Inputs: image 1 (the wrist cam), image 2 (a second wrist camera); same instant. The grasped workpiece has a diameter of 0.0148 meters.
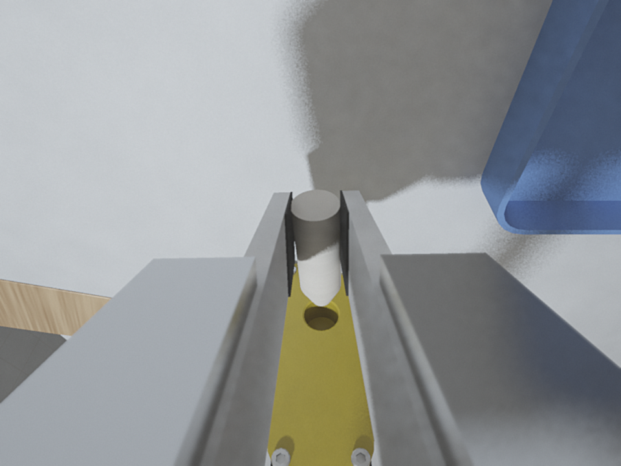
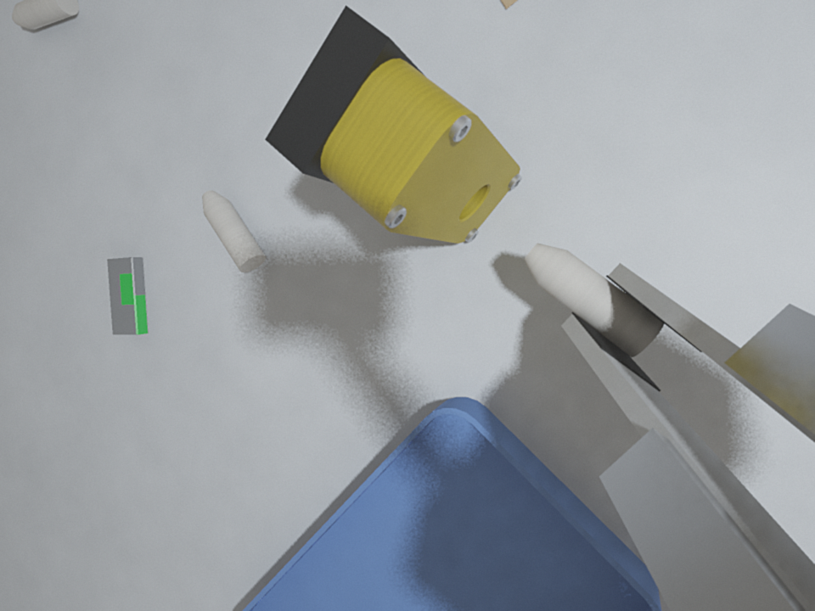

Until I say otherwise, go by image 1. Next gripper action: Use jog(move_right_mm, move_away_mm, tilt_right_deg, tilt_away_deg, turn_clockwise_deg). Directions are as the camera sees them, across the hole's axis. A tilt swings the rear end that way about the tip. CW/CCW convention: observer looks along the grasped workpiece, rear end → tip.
jog(-0.2, 10.8, 2, -3, 0)
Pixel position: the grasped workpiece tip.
(321, 298)
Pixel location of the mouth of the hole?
(321, 314)
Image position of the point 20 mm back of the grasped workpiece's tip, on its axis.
(319, 262)
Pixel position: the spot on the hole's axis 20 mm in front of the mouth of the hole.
(321, 288)
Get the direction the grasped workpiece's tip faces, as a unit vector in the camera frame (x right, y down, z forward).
[0.07, 0.73, 0.68]
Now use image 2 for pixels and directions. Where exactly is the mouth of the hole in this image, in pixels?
(474, 203)
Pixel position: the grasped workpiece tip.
(530, 251)
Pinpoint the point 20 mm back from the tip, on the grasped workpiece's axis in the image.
(579, 288)
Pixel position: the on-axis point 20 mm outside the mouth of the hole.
(516, 237)
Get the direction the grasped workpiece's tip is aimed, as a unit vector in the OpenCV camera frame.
[-0.75, -0.63, 0.21]
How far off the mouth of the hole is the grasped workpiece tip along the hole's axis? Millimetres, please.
29 mm
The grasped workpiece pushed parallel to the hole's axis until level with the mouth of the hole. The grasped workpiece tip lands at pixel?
(467, 199)
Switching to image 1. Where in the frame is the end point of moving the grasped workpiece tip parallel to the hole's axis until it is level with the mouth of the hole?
(321, 335)
